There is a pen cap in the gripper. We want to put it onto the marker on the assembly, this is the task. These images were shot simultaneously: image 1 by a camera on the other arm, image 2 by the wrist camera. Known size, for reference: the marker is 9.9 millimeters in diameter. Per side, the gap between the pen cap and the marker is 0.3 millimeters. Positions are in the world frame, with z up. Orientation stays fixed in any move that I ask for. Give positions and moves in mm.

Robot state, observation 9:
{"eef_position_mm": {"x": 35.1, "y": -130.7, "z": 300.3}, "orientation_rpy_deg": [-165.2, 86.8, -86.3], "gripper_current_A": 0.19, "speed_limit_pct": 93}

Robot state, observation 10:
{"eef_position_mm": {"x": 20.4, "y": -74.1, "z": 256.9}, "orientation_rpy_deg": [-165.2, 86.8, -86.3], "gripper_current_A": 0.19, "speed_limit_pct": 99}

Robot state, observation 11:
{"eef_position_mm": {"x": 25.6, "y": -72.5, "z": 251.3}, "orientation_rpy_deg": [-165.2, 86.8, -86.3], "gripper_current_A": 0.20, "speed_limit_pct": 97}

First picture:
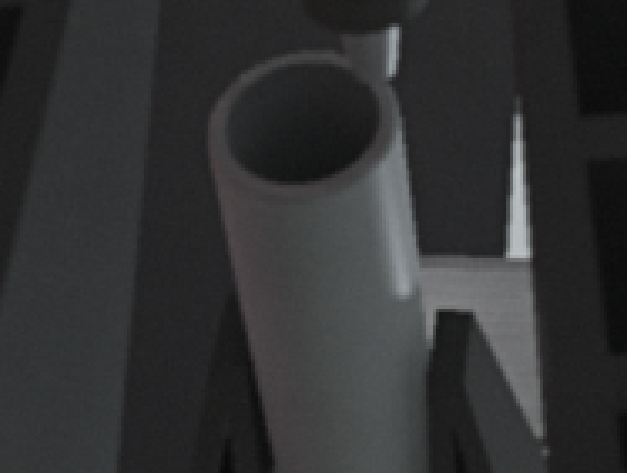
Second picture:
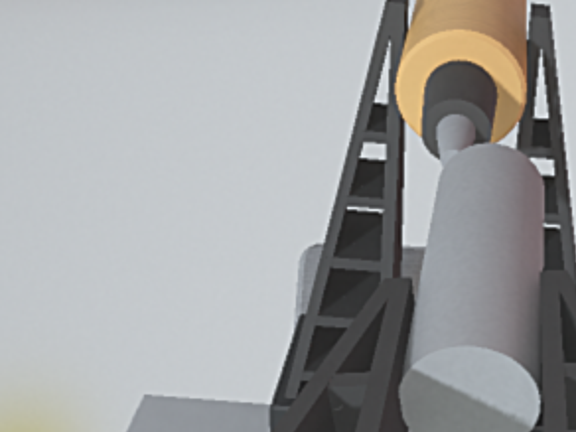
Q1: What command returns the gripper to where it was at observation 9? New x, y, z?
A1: {"x": 35.1, "y": -130.7, "z": 300.3}
